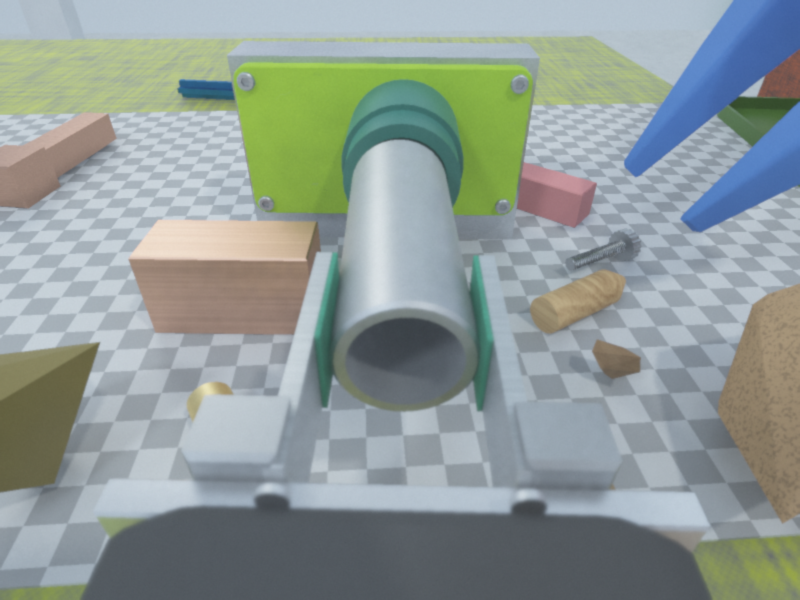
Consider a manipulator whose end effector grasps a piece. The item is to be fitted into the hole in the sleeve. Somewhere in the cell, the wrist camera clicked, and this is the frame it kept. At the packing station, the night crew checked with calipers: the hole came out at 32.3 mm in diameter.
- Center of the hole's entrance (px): (401, 182)
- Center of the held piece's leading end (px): (399, 186)
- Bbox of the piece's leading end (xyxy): [352, 140, 446, 227]
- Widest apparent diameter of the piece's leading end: 94 px
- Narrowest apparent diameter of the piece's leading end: 87 px
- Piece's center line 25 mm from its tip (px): (400, 223)
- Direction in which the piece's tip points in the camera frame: [-0.02, -0.61, 0.79]
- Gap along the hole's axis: 11.2 mm
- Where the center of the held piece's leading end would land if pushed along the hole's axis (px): (399, 171)

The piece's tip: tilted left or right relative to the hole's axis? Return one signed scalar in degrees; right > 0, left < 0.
-2

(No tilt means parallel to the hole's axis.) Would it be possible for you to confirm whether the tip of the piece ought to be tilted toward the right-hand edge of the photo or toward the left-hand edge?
It ought to be tilted toward the right-hand edge.

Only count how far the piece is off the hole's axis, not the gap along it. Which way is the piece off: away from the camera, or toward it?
toward

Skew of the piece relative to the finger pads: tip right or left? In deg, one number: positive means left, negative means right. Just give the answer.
2
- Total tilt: 2°
